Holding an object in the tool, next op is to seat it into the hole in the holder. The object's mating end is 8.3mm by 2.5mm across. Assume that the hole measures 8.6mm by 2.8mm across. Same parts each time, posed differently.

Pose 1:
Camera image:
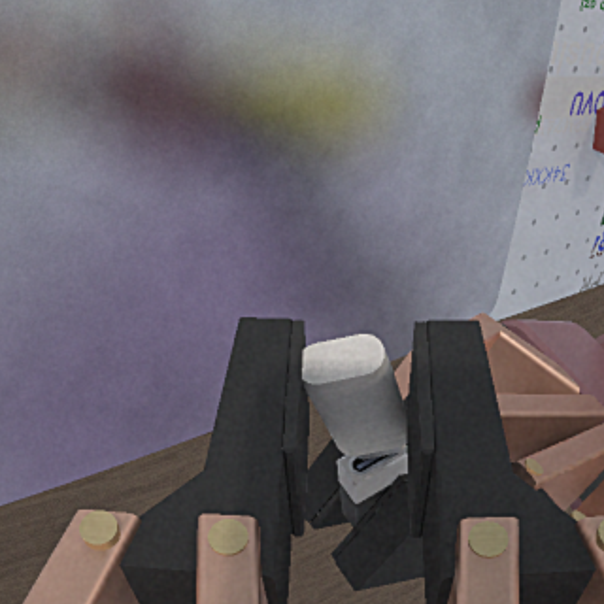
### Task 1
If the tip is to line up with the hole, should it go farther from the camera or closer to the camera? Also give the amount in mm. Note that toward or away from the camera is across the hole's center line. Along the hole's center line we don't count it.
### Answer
closer, 0.8 mm
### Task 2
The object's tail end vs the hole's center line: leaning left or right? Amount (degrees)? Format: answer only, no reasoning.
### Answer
left, 9 degrees
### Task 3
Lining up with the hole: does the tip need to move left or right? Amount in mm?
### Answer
left, 1.2 mm
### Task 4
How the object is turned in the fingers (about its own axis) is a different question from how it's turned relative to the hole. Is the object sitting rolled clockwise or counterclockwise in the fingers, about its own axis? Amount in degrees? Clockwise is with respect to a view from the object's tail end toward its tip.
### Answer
counterclockwise, 8 degrees
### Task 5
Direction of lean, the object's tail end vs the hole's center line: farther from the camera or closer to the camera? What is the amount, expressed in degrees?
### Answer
closer, 6 degrees

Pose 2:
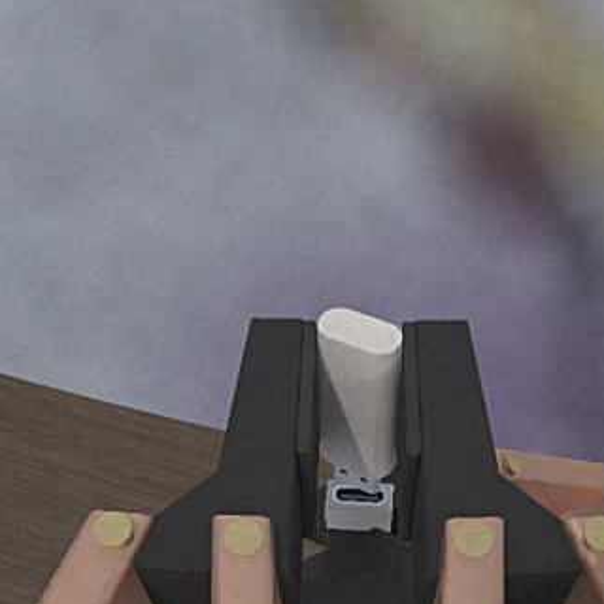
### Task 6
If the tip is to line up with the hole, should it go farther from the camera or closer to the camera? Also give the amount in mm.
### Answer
farther, 3.1 mm
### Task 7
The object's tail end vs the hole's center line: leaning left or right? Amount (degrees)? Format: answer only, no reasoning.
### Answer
0 degrees
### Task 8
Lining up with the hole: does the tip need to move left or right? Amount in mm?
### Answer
right, 0.5 mm
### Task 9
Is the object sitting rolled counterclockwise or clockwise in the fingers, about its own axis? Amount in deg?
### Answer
clockwise, 27 degrees
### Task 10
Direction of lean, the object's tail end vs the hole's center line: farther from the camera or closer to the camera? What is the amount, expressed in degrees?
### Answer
farther, 5 degrees

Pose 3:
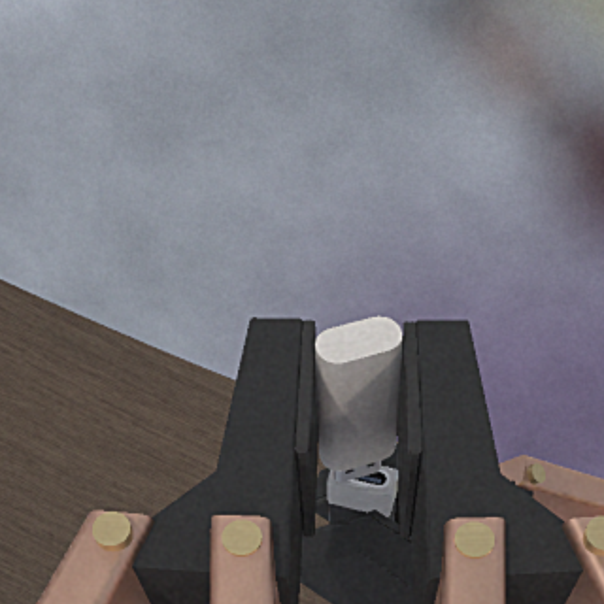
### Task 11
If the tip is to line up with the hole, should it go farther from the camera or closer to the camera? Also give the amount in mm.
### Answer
farther, 3.6 mm
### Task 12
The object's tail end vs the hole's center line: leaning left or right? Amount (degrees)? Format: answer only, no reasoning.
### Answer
0 degrees
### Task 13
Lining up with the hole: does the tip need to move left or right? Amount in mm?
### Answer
right, 1.0 mm
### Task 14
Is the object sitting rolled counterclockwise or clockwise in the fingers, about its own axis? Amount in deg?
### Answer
counterclockwise, 20 degrees
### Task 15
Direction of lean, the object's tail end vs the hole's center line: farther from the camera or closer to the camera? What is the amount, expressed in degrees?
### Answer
0 degrees

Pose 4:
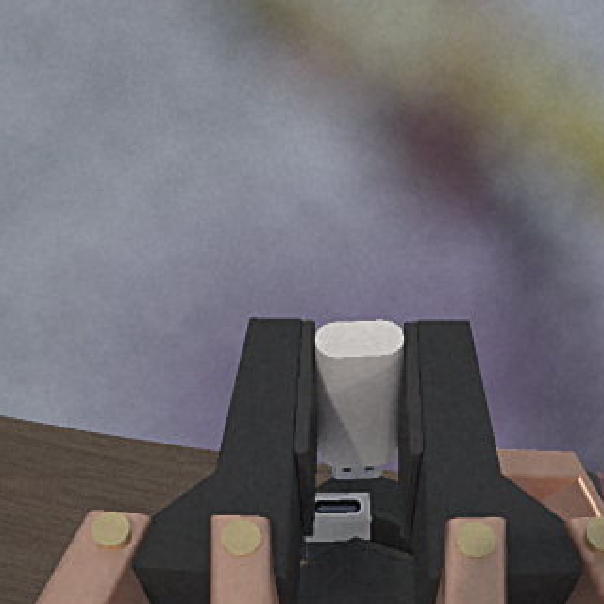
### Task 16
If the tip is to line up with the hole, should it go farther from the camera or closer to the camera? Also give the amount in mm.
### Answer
closer, 0.8 mm
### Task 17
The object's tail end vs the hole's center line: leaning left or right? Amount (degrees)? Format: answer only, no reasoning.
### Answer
0 degrees
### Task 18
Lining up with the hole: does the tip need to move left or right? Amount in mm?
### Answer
left, 3.6 mm
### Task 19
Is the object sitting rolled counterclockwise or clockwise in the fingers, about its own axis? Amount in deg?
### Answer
counterclockwise, 4 degrees
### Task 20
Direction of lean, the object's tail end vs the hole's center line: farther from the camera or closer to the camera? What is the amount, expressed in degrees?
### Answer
0 degrees

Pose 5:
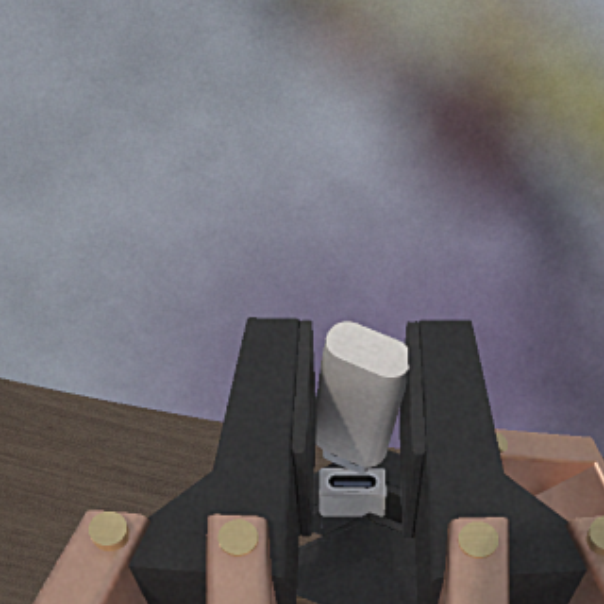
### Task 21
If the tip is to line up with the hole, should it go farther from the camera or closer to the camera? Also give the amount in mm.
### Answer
farther, 0.8 mm
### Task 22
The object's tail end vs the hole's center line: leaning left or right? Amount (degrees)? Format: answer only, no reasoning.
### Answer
right, 5 degrees
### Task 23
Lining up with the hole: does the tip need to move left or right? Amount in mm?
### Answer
right, 1.3 mm
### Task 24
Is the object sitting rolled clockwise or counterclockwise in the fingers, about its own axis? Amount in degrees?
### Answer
clockwise, 23 degrees
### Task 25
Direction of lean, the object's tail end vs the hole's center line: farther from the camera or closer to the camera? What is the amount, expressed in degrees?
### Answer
closer, 5 degrees

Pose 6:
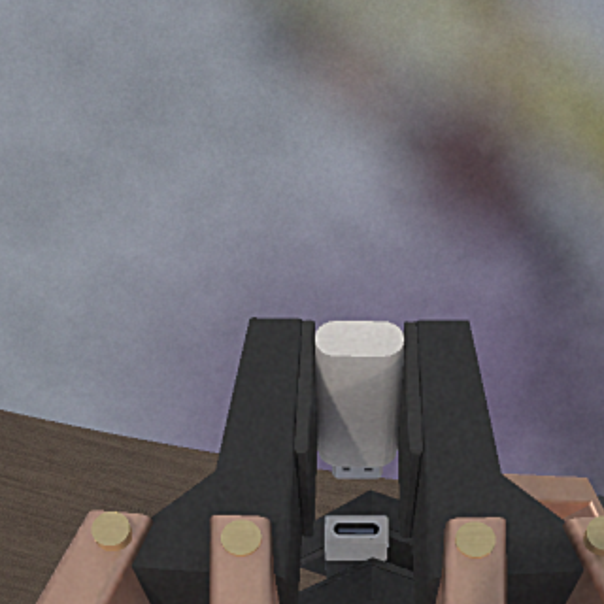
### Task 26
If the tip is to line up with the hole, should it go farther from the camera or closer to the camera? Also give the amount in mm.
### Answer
0.0 mm
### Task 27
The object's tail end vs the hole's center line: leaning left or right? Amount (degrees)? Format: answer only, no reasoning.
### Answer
0 degrees
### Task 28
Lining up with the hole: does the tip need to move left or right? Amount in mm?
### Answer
0.0 mm
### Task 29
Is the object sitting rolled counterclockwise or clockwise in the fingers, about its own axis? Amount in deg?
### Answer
0 degrees
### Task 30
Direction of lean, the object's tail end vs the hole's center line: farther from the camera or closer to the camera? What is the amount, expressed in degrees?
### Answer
0 degrees

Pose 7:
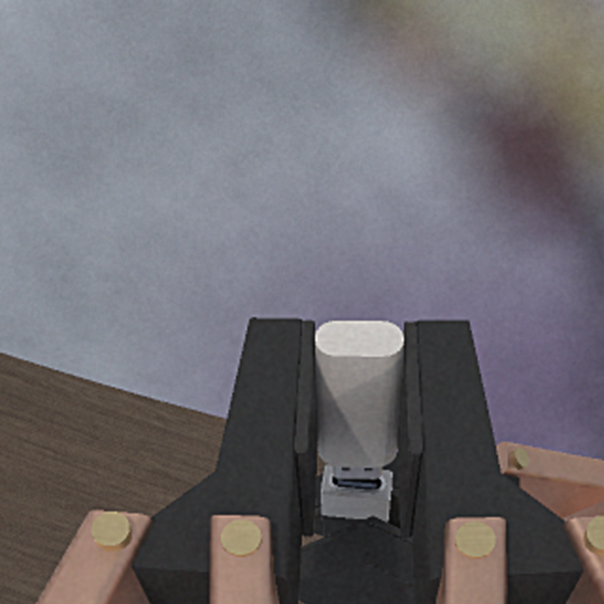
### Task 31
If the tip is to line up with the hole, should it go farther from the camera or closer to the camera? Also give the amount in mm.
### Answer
0.0 mm
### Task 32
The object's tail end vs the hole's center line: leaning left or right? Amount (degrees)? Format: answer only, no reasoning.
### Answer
0 degrees
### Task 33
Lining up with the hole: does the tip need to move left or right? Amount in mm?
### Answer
0.0 mm
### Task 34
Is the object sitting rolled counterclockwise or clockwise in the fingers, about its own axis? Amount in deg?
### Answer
0 degrees
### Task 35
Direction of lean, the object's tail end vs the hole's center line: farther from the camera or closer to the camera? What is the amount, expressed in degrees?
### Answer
0 degrees

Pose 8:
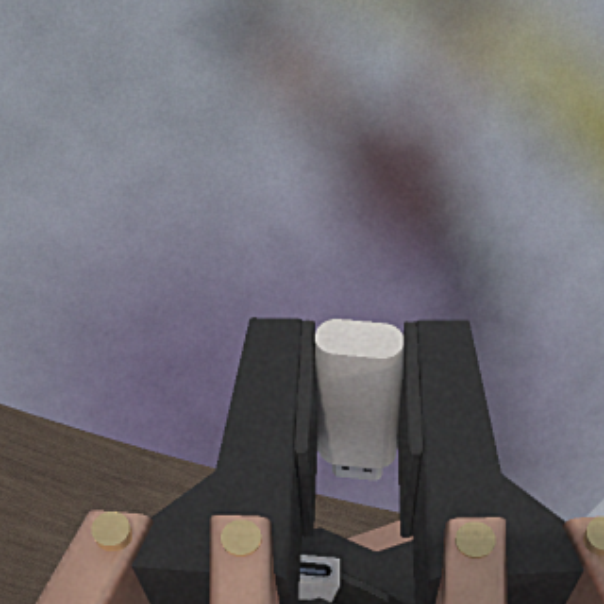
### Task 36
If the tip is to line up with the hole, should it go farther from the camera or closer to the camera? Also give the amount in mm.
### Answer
closer, 9.2 mm
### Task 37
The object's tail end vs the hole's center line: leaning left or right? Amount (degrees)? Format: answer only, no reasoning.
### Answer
left, 11 degrees
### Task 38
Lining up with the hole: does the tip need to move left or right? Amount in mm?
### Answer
left, 1.7 mm
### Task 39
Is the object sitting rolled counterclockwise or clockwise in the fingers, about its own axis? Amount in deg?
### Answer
clockwise, 6 degrees
